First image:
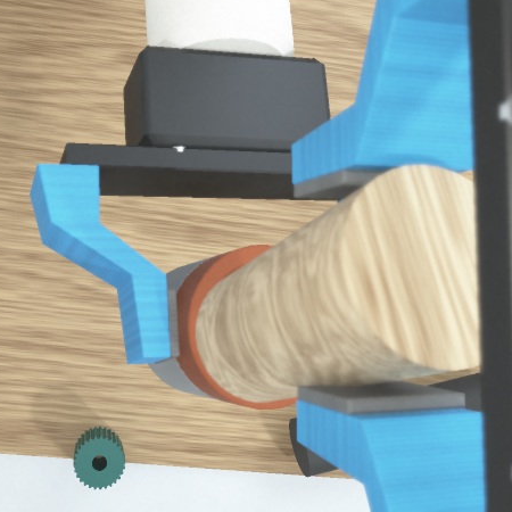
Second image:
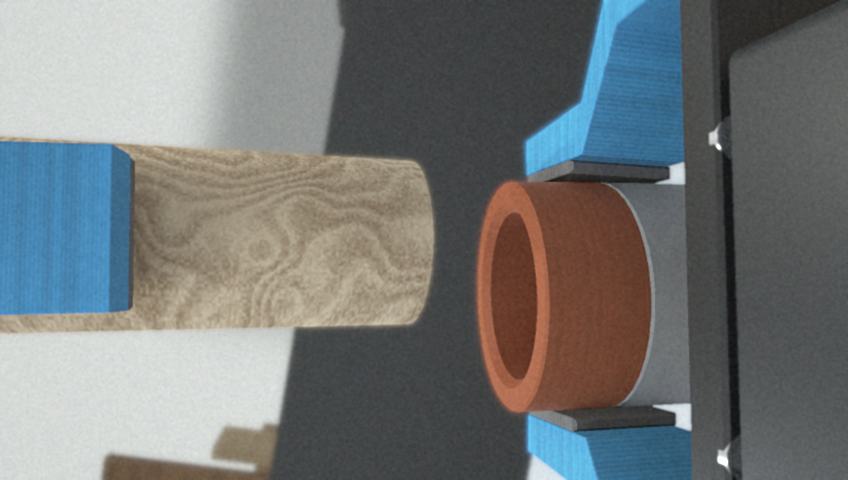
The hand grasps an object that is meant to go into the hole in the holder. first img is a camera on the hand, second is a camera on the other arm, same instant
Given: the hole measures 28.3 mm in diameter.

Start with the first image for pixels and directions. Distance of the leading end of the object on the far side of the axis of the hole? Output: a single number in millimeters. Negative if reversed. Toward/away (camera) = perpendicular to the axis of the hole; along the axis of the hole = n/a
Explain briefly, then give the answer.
The first image: tip at (258, 335), hole at (267, 325)
The second image: tip at (406, 242), hole at (505, 295)
Let g be the gap along the axis, d the offset away from the first image's camera, and s the offset downward in the first image
s ≈ 2.0 mm
In the first image it looks -1.9 mm out along the axis: 0.4 g + 0.92 d - 0.01 s = -1.9
In the second image it looks 16.4 mm out along the axis: 0.96 g + 0.3 s = 16.4
Solving: g = 16.5 mm, d = -9.2 mm
Answer: -9.2

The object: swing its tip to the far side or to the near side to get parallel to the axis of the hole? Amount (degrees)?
near side, 1°

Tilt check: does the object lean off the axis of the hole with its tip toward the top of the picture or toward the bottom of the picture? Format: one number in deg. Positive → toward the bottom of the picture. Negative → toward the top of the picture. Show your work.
Tip at (258, 335)
50 mm back along its center line: (384, 285)
If it were straight, that would be at (392, 334)
The difference has a component of 49.4 px toward the top of the picture
At about 6.85 px/mm, that's 49.4 / 6.85 = 7.2 mm
Its tail end leans asin(7.2 / 50) = 8° that way, so its tip points toward the bottom of the picture
Answer: 8

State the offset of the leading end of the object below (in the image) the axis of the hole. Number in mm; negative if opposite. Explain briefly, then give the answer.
Tip at (258, 335), hole at (267, 325)
Gap along the axis ≈ 16.6 mm
Pushed straight in, it lands at (230, 335)
Its miss has a component of 8.5 px toward the bottom of the picture
Scale that way ≈ 4.33 px/mm
Offset = 8.5 / 4.33 = 2.0 mm
Answer: 2.0

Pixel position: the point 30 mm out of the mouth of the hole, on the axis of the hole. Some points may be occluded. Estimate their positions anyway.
(328, 323)

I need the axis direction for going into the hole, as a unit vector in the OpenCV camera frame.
[-0.28, 0.12, 0.95]

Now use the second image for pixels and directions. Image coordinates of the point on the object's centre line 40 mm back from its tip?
(152, 237)

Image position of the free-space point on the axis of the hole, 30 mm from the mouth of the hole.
(327, 298)

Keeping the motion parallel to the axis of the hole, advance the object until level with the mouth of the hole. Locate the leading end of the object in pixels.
(501, 242)

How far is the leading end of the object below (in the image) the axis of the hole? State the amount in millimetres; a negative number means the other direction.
-9.1

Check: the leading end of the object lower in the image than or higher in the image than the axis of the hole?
higher

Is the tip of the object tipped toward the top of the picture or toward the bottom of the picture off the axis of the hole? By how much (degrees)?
down, 1°
